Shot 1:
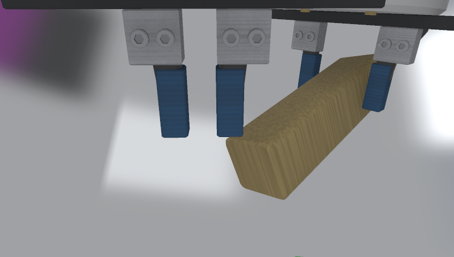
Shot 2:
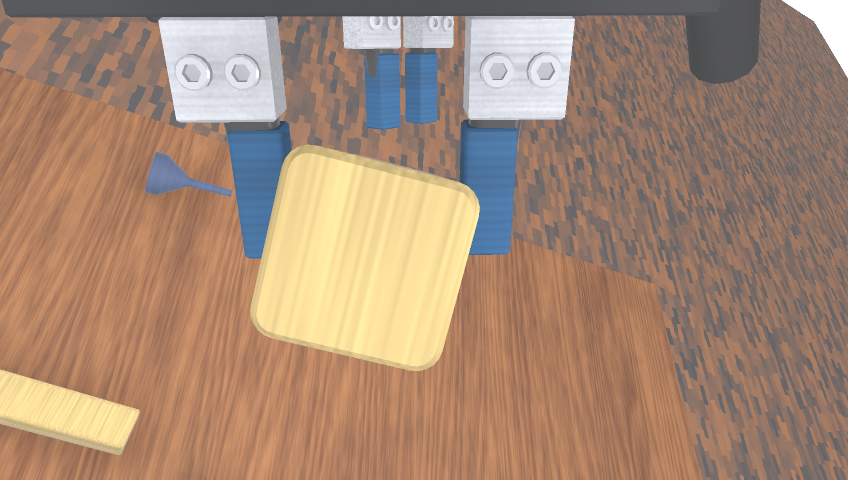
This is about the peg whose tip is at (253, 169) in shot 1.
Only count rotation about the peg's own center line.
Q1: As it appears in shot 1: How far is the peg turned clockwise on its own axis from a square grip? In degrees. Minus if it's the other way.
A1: -15
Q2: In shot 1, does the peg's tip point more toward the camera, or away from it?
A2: toward
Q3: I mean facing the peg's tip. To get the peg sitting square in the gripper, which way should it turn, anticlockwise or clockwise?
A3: clockwise
